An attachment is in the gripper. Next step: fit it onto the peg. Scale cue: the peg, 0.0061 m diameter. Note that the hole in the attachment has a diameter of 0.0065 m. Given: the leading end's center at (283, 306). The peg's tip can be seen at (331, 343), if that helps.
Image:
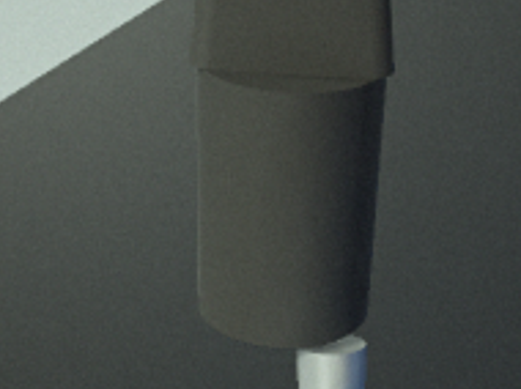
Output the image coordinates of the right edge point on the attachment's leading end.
(367, 309)
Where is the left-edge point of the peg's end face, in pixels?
(297, 344)
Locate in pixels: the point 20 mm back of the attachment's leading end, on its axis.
(290, 94)
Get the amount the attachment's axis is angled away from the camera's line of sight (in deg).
60°
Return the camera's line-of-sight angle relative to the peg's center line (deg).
72°
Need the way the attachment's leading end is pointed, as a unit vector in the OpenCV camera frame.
[-0.05, 0.79, 0.60]
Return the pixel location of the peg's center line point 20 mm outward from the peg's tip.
(331, 115)
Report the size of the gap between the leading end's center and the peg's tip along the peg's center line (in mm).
2 mm
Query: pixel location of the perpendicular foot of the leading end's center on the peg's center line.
(331, 318)
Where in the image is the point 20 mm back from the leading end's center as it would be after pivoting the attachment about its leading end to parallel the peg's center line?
(279, 80)
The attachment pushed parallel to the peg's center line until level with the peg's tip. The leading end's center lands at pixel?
(283, 331)
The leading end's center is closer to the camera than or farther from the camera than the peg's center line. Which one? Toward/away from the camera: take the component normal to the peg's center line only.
Farther
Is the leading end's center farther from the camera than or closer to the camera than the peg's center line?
Farther
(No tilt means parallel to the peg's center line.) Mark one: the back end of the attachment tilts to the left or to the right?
right
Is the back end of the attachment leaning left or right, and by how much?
Right, 3°
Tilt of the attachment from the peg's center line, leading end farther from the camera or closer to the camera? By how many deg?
Farther, 13°
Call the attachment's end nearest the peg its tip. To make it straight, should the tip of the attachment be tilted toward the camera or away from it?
The tip should be tilted 13° toward the camera.
